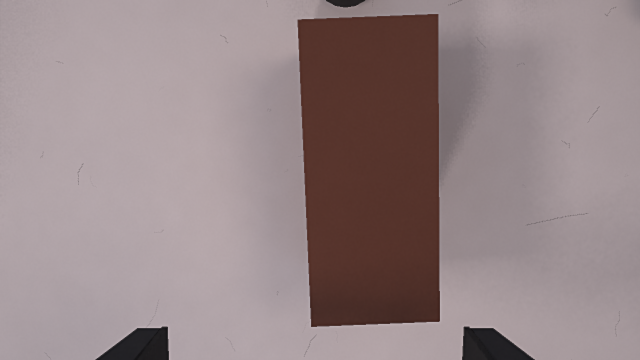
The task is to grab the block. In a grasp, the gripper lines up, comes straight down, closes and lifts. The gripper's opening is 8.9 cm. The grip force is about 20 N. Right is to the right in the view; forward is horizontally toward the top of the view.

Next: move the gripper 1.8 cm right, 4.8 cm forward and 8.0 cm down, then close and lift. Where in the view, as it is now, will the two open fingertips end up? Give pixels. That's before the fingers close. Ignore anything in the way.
[259, 164] and [449, 165]

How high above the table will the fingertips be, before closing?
2.1 cm

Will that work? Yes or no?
Yes
